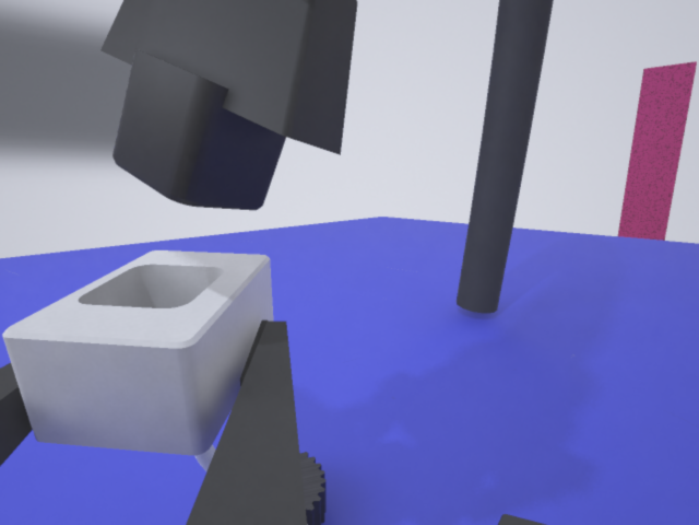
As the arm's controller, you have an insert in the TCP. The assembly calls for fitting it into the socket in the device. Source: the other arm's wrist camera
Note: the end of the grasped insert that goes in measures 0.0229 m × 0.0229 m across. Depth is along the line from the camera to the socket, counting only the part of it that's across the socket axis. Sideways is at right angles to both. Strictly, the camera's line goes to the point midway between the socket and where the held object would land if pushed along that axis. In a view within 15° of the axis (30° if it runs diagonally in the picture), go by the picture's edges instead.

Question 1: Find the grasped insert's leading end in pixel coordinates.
(191, 186)

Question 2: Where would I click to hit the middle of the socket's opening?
(157, 283)

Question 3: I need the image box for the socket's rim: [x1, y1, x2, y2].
[67, 263, 229, 309]

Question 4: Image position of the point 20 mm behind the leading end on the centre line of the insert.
(219, 86)

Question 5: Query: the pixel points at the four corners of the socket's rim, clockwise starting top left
(67, 303), (139, 263), (229, 267), (182, 309)

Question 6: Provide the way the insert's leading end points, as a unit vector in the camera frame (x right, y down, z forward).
[-0.38, 0.88, 0.28]

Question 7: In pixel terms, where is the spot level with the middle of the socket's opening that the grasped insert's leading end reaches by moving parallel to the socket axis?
(203, 284)

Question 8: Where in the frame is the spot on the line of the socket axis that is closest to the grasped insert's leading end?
(142, 186)

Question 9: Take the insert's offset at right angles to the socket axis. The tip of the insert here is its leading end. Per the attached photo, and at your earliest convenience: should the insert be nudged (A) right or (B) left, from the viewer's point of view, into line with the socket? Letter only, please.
B

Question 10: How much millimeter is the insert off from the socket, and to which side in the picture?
9.0 mm to the right

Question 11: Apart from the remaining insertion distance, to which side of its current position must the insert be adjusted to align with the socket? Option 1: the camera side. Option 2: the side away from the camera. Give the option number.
2

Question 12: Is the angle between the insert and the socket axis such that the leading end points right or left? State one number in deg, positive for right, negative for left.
-20

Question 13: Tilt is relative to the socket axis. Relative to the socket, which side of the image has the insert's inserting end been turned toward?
Left

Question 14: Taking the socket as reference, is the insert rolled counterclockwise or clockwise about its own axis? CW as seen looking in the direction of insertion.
Clockwise

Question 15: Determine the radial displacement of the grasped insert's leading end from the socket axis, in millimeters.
10.0
